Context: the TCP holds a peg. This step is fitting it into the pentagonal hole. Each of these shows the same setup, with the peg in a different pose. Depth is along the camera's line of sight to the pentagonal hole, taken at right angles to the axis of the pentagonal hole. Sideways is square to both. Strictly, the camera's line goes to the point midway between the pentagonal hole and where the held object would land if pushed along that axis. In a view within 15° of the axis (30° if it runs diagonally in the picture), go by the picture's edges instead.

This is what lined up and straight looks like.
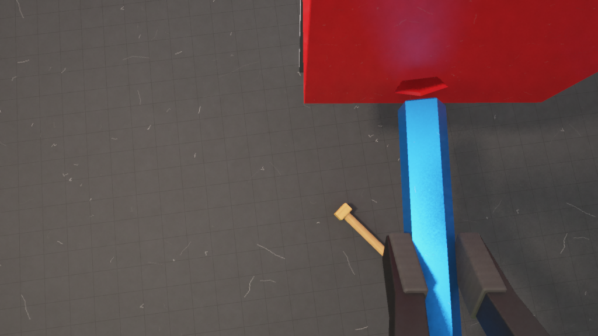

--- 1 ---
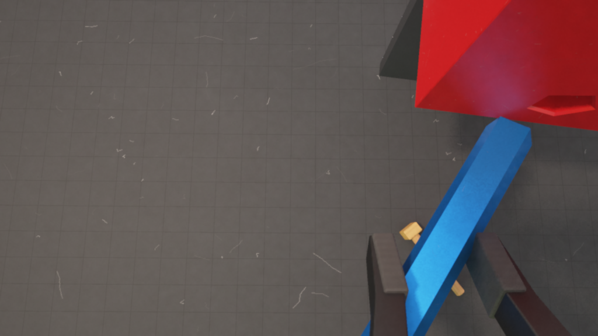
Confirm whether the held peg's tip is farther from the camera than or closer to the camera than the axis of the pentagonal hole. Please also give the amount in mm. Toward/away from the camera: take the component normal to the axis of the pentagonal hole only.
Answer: 15.6 mm farther
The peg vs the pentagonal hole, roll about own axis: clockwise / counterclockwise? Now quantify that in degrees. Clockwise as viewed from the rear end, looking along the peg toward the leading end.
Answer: 0 degrees
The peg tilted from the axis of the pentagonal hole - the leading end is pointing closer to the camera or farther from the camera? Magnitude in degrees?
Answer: 17 degrees farther

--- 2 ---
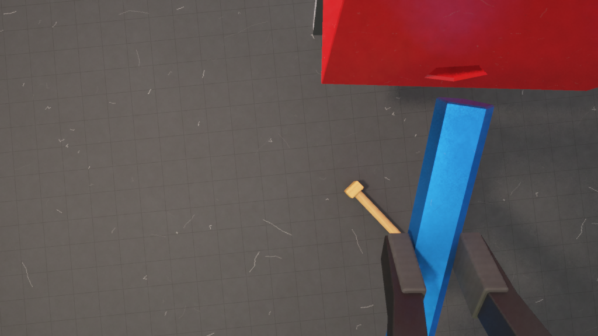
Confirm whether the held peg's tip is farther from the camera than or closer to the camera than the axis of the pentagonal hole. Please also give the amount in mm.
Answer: 7.0 mm closer
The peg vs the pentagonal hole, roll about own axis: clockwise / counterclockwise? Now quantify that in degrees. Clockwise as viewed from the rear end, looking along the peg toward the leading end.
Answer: 0 degrees
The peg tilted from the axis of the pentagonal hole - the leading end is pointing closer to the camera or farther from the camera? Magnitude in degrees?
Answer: 17 degrees closer

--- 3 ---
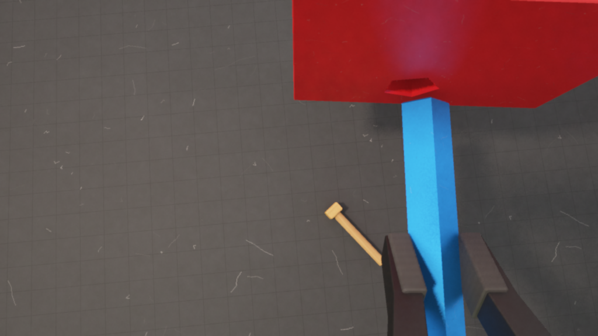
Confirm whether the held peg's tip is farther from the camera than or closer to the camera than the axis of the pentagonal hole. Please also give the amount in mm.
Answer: 3.7 mm farther
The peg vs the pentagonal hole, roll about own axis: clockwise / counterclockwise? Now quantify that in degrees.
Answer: 18 degrees counterclockwise

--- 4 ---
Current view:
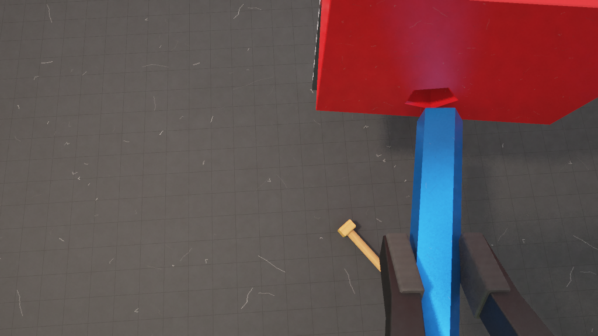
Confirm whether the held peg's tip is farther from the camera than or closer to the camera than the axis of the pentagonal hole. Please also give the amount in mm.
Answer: 8.7 mm farther
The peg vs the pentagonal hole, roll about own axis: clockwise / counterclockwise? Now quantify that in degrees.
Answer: 0 degrees
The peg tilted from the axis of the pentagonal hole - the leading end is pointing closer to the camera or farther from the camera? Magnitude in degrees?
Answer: 8 degrees farther

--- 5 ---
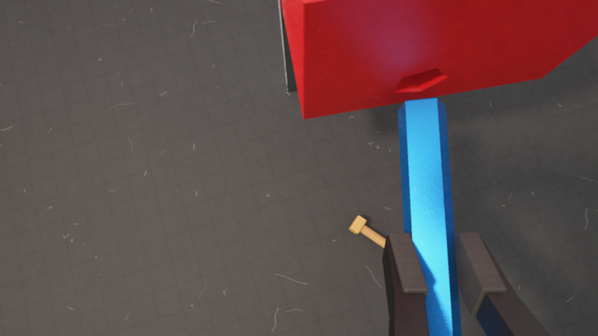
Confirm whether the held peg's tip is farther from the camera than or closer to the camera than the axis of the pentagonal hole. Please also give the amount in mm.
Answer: 4.5 mm farther
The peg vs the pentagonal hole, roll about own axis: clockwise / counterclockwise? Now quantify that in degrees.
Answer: 1 degree clockwise

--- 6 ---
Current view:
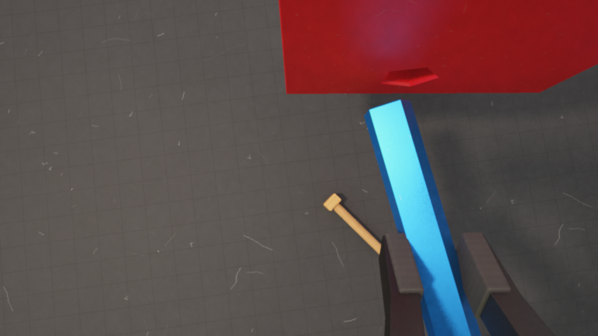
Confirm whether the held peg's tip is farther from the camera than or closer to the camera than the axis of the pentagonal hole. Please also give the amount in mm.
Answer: 3.5 mm farther
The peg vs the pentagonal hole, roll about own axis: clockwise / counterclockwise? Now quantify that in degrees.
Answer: 0 degrees
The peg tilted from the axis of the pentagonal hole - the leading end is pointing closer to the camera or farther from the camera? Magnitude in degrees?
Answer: 6 degrees closer

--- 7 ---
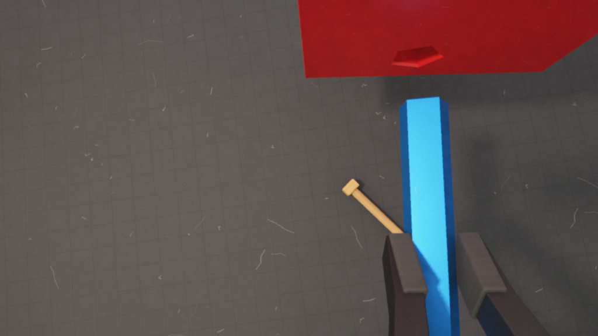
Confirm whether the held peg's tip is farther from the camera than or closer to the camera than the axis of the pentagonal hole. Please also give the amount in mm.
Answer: 4.6 mm closer
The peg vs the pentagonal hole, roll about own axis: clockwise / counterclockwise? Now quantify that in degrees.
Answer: 3 degrees clockwise
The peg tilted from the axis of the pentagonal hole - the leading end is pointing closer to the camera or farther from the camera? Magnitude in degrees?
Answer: 2 degrees closer
